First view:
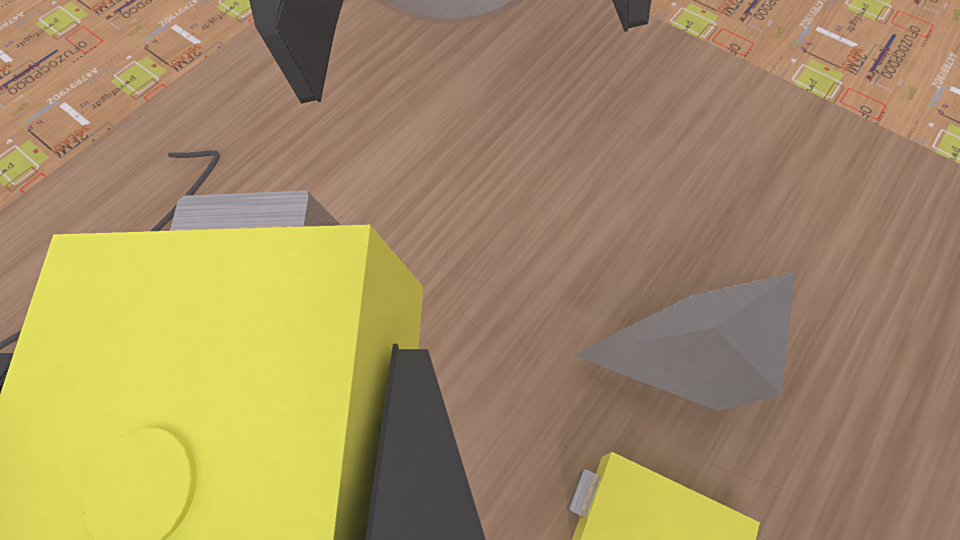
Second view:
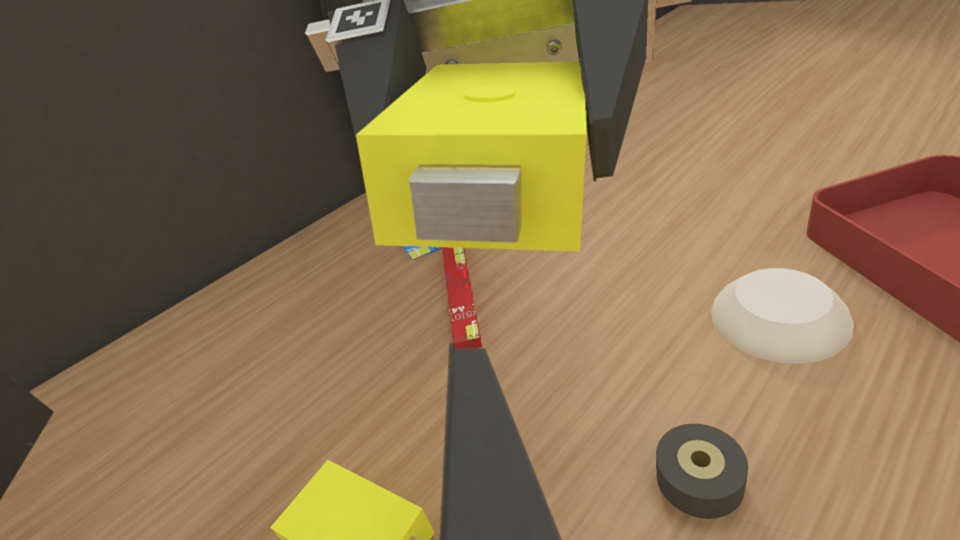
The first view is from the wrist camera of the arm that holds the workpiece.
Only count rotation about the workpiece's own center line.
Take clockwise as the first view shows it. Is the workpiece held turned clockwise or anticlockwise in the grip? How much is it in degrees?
anticlockwise, 8 degrees
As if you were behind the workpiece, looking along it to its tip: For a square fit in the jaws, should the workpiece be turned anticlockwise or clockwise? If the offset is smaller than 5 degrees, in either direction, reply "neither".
clockwise
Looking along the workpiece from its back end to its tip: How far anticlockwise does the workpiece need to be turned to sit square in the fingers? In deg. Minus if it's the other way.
-8
